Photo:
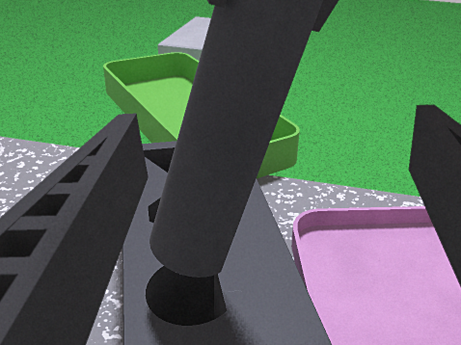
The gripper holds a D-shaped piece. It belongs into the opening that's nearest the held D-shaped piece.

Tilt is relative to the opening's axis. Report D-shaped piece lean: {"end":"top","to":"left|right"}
{"end":"top","to":"right"}
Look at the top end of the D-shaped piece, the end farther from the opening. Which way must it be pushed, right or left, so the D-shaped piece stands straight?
Left
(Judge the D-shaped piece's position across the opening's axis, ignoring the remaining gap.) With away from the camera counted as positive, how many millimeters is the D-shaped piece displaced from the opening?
1.5 mm
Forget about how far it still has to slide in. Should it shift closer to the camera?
Yes
